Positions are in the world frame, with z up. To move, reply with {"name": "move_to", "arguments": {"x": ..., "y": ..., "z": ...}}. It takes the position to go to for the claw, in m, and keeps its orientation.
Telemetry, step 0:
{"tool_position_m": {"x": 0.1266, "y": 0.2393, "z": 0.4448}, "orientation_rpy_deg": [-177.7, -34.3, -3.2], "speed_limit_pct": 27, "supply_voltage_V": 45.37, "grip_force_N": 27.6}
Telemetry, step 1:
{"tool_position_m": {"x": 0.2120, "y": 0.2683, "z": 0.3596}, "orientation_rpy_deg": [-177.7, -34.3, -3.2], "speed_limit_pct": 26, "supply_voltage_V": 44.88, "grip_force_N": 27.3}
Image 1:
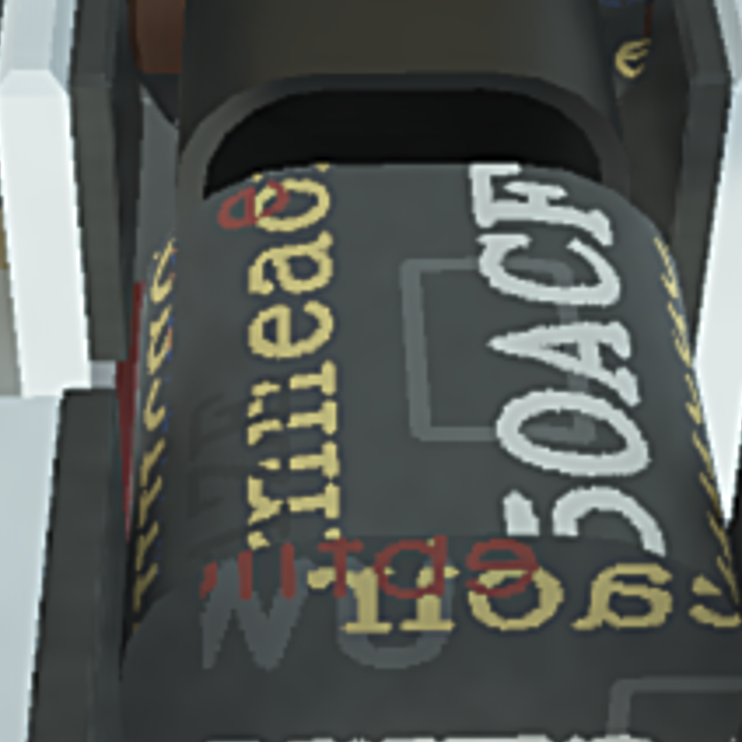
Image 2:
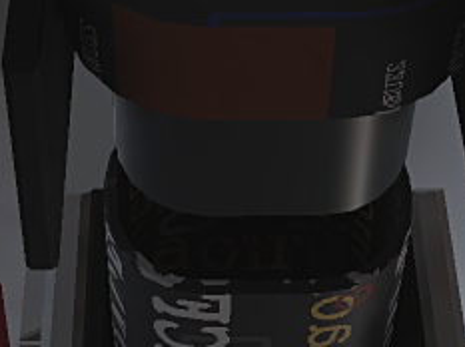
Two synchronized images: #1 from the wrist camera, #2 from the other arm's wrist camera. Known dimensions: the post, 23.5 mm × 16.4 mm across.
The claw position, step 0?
{"x": 0.1266, "y": 0.2393, "z": 0.4448}
